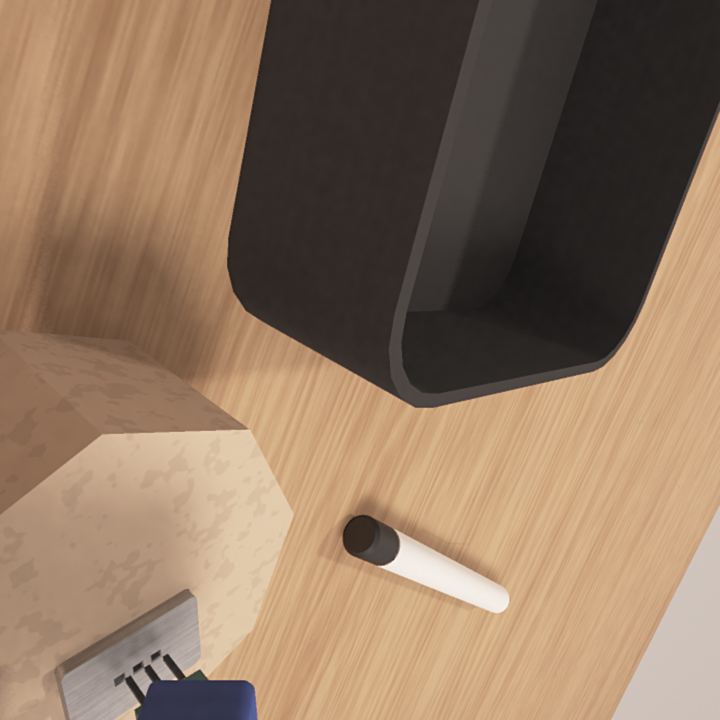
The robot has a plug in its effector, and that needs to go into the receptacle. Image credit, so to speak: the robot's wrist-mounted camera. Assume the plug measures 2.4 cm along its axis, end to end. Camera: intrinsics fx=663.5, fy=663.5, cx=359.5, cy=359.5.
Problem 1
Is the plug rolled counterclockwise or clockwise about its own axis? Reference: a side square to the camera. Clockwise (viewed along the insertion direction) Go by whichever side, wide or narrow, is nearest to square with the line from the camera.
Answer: Clockwise

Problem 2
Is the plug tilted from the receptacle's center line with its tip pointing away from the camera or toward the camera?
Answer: Away

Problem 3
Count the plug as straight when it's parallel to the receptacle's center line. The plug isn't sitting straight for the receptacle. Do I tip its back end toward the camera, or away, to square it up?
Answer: Away

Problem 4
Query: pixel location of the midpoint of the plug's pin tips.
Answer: (147, 667)

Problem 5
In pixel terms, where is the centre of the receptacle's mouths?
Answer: (138, 667)

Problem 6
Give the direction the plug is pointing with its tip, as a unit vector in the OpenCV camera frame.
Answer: [-0.67, -0.30, 0.68]

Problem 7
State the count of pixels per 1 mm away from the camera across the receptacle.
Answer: 4.4

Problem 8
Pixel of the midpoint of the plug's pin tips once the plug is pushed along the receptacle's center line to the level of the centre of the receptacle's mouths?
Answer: (141, 661)
